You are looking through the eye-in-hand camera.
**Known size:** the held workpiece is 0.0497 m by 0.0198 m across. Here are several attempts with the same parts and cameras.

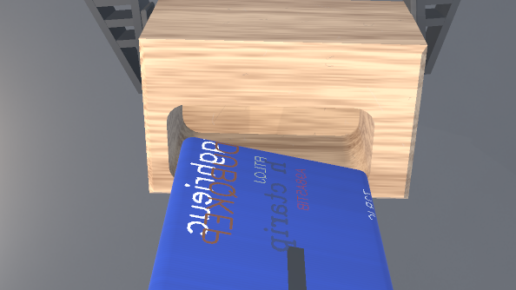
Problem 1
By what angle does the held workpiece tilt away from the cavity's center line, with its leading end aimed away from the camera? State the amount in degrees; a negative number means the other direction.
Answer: 0

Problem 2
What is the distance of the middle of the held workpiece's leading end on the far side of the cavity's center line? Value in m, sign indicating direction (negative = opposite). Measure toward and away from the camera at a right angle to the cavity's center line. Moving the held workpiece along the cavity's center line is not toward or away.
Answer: 0.0072
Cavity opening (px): (270,147)
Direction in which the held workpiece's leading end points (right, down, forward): [0.00, -0.40, 0.92]

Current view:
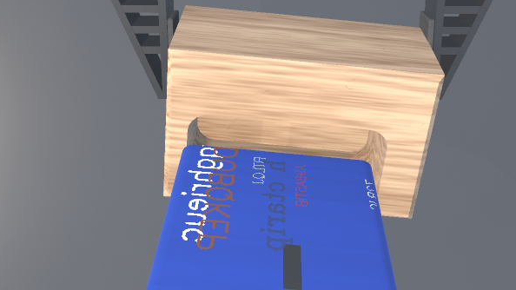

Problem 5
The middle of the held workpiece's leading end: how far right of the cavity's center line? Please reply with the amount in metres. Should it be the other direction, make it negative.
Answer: -0.0028

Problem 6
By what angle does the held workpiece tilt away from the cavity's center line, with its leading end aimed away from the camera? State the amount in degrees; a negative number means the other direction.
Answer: 0

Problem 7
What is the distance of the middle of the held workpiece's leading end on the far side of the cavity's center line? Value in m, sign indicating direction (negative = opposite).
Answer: -0.0002
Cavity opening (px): (284,161)
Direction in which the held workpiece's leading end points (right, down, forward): [0.02, -0.40, 0.92]
